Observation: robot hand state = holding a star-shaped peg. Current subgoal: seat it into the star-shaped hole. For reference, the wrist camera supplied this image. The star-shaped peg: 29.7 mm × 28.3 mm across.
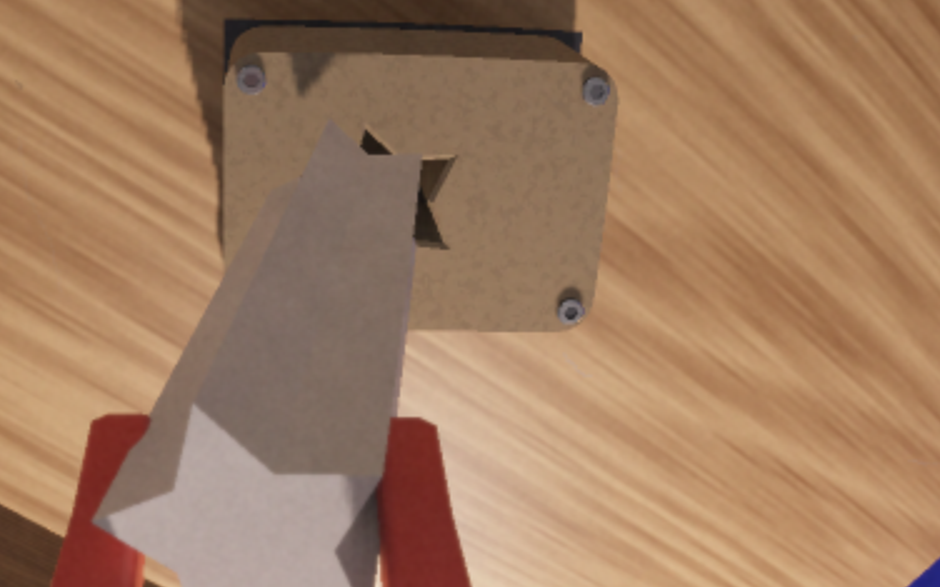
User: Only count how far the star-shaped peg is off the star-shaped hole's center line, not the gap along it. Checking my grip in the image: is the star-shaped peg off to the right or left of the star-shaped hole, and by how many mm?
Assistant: Left, 6 mm

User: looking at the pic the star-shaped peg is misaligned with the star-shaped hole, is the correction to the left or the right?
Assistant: to the right

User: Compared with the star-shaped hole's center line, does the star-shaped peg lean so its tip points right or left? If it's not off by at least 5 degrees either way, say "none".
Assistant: right

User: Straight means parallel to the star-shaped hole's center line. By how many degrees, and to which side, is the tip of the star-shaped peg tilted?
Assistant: 9° to the right

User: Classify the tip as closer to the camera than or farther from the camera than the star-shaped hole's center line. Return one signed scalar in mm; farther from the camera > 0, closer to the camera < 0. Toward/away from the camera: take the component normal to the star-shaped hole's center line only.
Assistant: -9

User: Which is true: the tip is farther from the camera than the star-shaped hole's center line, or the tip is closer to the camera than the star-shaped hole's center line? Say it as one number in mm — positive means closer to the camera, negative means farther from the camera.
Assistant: +9

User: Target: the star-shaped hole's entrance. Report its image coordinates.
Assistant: (386, 201)

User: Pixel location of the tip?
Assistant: (352, 195)

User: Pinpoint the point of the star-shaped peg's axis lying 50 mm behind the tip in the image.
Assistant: (320, 301)

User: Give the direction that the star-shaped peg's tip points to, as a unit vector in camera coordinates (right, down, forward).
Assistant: [0.17, -0.40, 0.90]

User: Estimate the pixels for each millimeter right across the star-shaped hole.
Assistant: 4.8

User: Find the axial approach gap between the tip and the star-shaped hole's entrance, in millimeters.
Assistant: 18 mm

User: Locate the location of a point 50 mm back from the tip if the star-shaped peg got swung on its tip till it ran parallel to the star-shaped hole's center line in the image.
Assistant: (377, 301)

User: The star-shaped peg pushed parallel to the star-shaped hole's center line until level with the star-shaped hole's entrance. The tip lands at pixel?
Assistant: (346, 169)

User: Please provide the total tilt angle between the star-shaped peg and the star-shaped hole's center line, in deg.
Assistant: 10 degrees

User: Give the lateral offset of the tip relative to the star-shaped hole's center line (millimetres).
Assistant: 11 mm
